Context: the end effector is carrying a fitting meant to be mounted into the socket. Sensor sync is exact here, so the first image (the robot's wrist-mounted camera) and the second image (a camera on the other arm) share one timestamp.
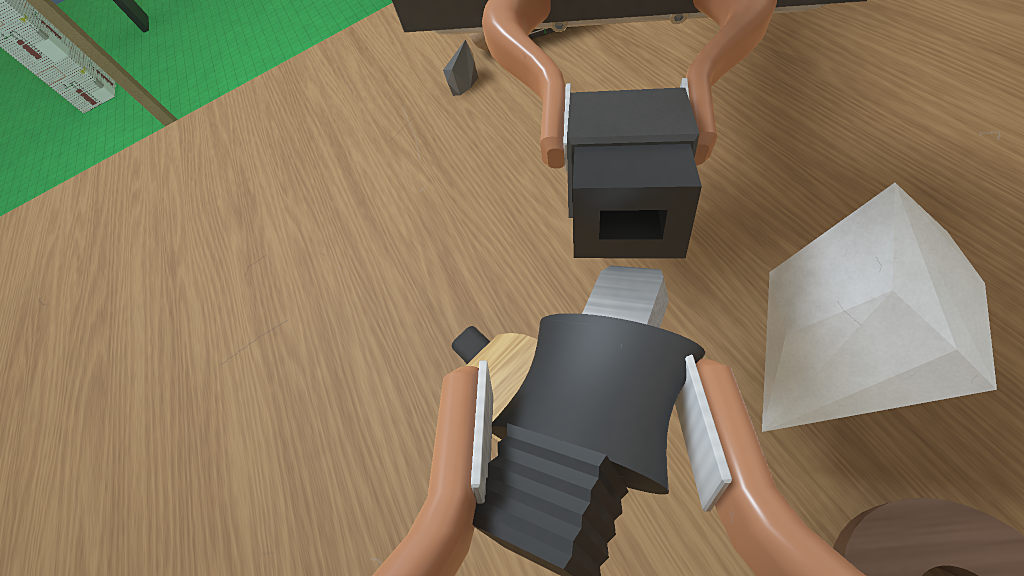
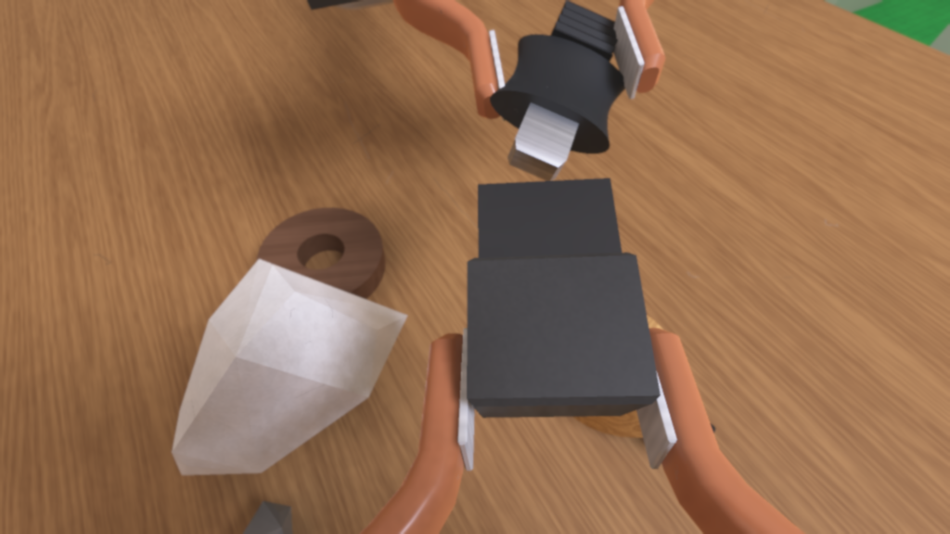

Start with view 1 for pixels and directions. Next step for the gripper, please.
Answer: Tilt the fitting's back end 20° to the right and 5° toward the viewer, pivoting on its tip. Twist it 16° clockwise, as seen from its back end. Shift the fitting 2 mm toward the viewer. Then guide it straight in.

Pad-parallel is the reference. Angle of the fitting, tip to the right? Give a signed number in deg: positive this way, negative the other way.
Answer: +25

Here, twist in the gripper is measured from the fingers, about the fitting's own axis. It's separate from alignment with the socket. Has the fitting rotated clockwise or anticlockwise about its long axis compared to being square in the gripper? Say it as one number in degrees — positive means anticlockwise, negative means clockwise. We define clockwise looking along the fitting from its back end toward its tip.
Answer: +21

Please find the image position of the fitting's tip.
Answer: [637, 276]

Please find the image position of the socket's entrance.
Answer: [631, 225]

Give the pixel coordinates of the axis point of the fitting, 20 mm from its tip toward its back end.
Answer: [598, 378]

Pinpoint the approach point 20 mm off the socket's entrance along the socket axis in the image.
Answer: [639, 309]

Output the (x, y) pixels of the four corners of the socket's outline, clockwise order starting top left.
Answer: [600, 210], [667, 210], [662, 239], [598, 239]

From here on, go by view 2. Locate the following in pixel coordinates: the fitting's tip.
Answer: [533, 166]

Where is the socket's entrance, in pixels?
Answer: [540, 207]

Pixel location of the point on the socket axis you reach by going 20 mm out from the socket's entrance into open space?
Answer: [533, 120]

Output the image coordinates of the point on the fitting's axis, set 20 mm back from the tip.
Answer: [558, 100]

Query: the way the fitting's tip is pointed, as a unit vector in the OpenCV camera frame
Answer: [-0.33, 0.82, -0.47]

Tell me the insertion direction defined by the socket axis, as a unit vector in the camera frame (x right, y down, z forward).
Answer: [0.01, 0.91, -0.41]

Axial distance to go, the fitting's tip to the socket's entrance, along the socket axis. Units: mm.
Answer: 11 mm

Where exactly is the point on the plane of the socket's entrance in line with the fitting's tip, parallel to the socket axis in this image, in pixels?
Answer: [536, 214]

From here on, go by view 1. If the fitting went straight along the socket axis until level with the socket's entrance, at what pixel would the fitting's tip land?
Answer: [634, 234]
